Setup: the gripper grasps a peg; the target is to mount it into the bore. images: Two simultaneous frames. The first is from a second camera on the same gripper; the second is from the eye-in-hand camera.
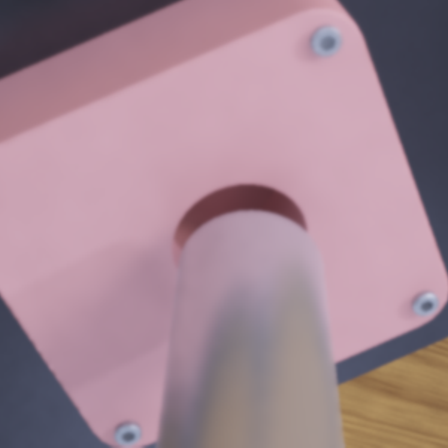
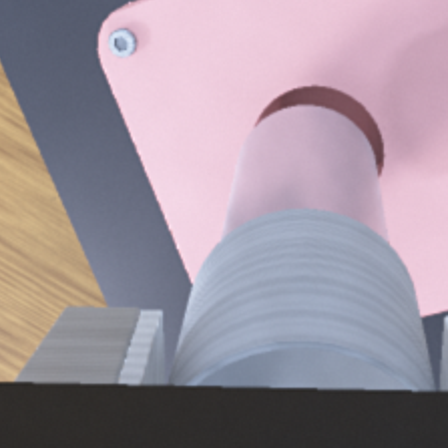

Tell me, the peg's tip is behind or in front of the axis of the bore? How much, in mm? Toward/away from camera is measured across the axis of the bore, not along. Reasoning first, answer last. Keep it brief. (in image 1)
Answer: Image 1: leading end at x=250, y=272, bore at x=240, y=243
Image 2: leading end at x=306, y=173, bore at x=316, y=152
Let g be the gap along the axis, d the offset away from image 1's camera, and s the offset to the right in image 1
s ≈ 0.2 mm
In image 1 it looks 4.7 mm out along the axis: 0.59 g + 0.81 d = 4.7
In image 2 it looks 3.8 mm out along the axis: 0.34 g - 0.68 d + 0.65 s = 3.8
Solving: g = 9.1 mm, d = -0.8 mm
Answer: In front, 0.8 mm

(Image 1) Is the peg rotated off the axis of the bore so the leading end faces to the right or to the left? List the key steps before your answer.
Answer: Leading end at x=250, y=272
30 mm back along its center line: x=250, y=418
If it were straight, that would be at x=294, y=415
The difference has a component of 43.3 px to the left
At about 8.0 px/mm, that's 43.3 / 8.0 = 5.4 mm
Its back end leans asin(5.4 / 30) = 10° that way, so its leading end points to the right
Answer: Right
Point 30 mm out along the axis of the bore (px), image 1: x=279, y=369
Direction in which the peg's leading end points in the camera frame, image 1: [0.00, -0.43, 0.90]
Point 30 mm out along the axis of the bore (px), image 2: x=278, y=211
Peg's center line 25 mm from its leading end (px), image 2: x=305, y=228
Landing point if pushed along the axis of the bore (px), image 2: x=316, y=157
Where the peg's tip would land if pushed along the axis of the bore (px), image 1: x=240, y=238

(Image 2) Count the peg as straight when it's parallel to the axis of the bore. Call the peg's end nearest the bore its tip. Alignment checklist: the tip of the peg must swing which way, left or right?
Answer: right
